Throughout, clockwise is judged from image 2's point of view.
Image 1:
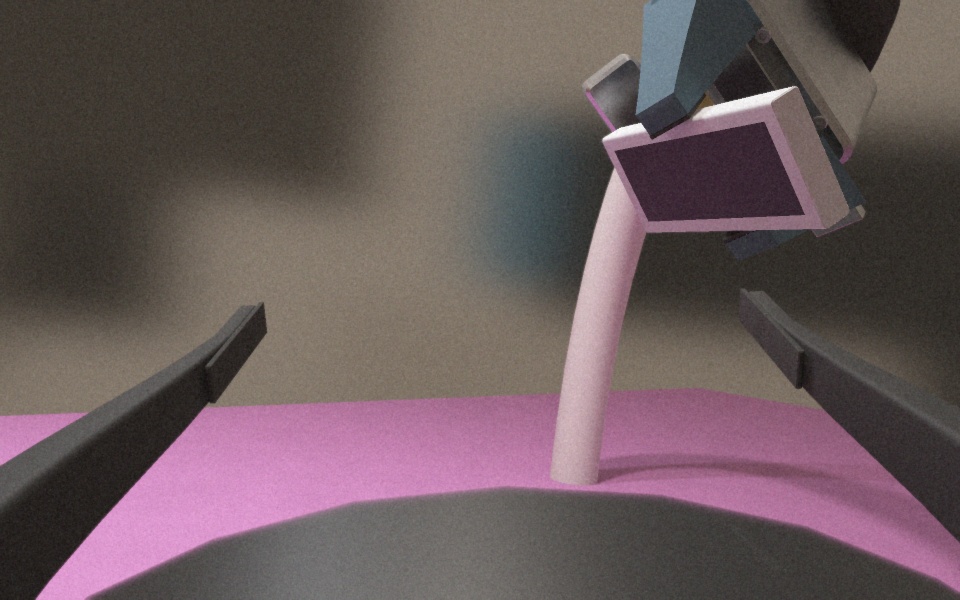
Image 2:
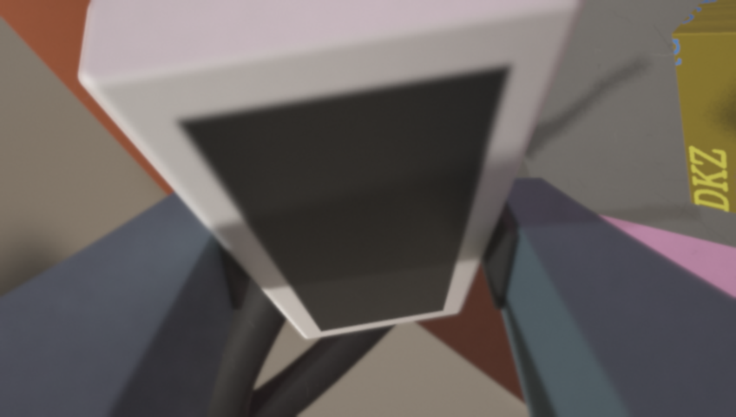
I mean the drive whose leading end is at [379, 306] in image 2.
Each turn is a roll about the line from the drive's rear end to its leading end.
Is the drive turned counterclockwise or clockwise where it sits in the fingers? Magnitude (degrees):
9° counterclockwise
